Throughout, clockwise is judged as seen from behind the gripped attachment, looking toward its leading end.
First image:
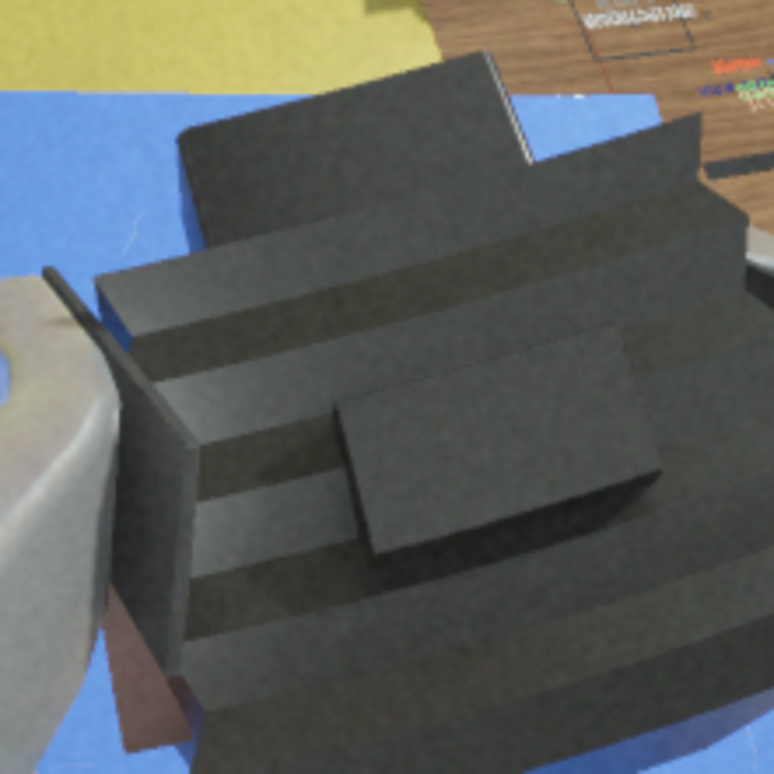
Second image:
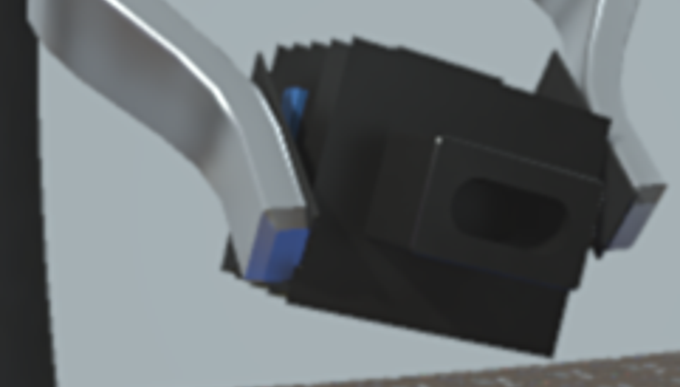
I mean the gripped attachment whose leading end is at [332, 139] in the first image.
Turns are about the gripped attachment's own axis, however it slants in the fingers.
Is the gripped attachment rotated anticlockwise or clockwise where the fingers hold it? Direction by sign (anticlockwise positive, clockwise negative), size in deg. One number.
17
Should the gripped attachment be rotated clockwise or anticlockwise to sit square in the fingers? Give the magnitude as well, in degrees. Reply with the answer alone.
clockwise, 17°
